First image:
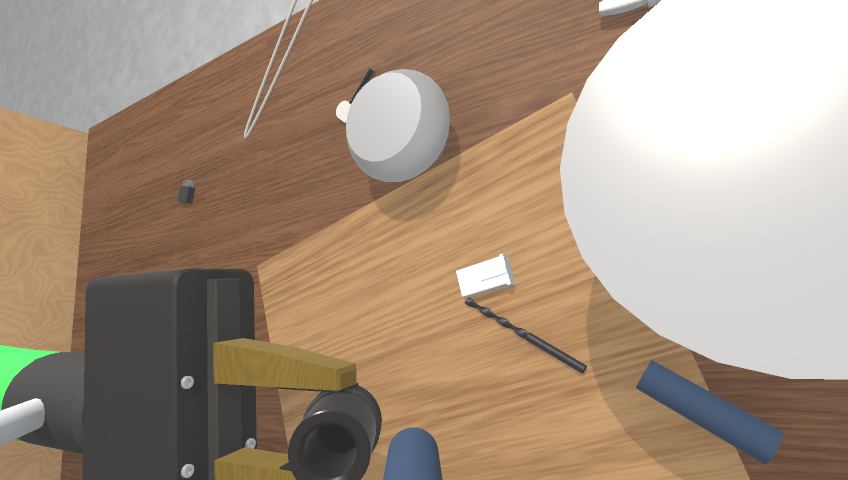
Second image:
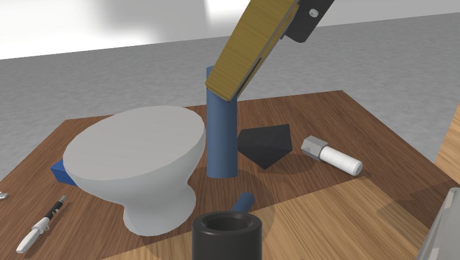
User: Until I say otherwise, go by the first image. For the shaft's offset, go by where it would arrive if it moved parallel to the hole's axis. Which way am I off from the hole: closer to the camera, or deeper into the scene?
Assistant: Closer to the camera.
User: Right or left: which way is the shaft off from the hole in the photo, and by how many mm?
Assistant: Right, 24.6 mm
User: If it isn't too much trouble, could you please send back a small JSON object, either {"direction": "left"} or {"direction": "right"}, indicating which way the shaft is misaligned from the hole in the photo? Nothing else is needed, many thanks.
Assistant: {"direction": "right"}
